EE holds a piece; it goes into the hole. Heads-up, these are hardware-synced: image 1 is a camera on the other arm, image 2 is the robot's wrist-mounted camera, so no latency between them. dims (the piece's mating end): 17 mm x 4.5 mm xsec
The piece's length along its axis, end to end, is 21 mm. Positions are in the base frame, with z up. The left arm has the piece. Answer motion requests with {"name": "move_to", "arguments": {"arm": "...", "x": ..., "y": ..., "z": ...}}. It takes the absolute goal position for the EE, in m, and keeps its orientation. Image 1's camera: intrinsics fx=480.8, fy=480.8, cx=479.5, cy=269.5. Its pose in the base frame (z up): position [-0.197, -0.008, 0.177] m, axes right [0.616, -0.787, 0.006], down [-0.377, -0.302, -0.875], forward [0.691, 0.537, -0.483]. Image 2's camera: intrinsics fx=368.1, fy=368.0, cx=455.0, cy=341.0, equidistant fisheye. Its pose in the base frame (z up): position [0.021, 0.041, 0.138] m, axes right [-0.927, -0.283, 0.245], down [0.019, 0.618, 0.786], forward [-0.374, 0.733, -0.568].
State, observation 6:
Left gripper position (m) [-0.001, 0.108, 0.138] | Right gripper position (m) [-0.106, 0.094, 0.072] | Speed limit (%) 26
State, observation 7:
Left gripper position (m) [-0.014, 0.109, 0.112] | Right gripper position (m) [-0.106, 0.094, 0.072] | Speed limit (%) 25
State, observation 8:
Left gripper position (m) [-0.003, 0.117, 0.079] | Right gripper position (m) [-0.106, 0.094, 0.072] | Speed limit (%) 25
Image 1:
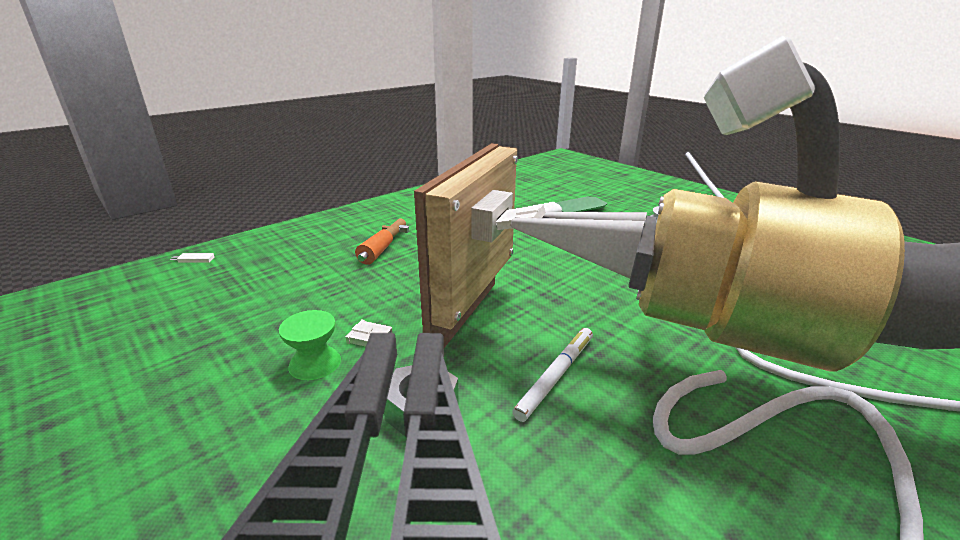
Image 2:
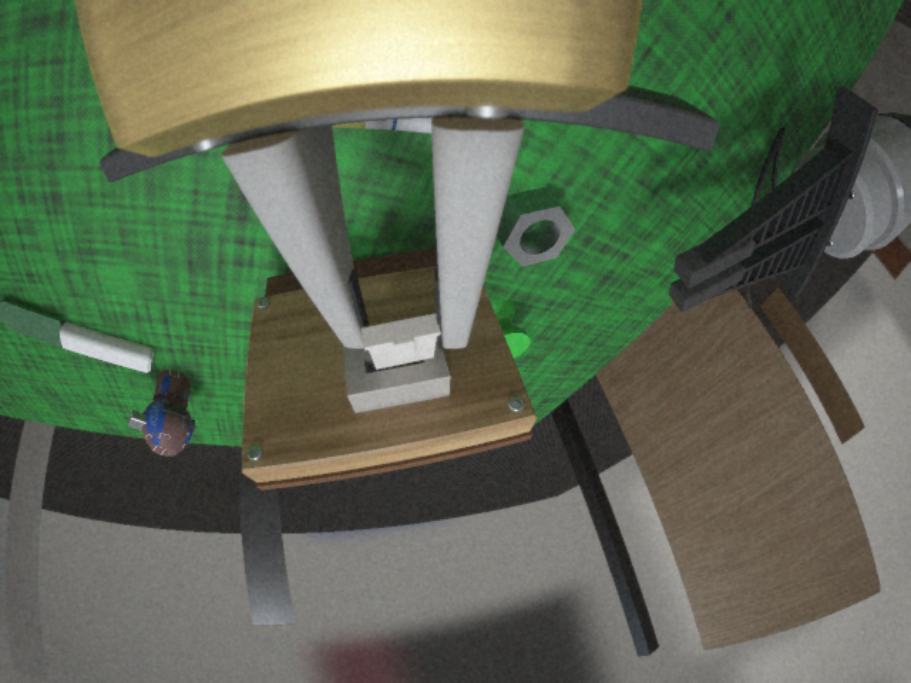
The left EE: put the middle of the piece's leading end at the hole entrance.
{"name": "move_to", "arguments": {"arm": "left", "x": 0.000, "y": 0.119, "z": 0.079}}
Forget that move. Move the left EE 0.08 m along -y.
{"name": "move_to", "arguments": {"arm": "left", "x": -0.003, "y": 0.037, "z": 0.079}}
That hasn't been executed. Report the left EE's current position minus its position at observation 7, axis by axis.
[0.011, 0.008, -0.033]
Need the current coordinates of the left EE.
[-0.003, 0.117, 0.079]
